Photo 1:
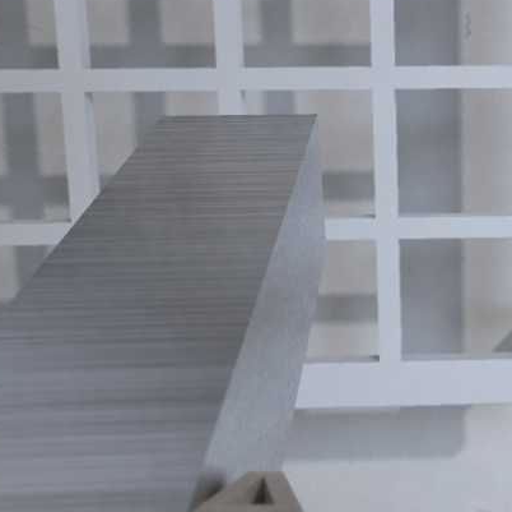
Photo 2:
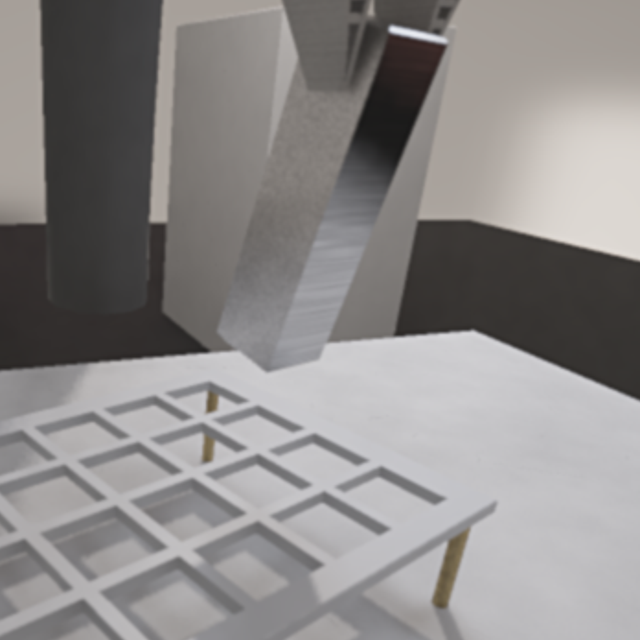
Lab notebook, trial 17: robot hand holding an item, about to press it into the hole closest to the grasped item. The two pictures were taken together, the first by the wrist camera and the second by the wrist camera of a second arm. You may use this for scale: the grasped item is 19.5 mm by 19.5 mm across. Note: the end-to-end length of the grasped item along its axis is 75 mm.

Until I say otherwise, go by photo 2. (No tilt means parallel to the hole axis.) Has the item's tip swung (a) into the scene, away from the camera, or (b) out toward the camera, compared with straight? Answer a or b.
a
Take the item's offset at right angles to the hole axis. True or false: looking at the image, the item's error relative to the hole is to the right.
False
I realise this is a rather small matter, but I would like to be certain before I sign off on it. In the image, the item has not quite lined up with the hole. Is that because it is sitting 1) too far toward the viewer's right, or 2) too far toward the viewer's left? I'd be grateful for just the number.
2
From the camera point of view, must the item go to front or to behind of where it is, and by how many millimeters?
To behind, 1.5 mm
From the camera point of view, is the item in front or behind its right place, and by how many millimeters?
In front, 1.5 mm
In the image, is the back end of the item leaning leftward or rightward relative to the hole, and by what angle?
Rightward, 11°
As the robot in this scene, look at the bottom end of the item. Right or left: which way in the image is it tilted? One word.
left
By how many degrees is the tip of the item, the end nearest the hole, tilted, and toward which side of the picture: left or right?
11° to the left
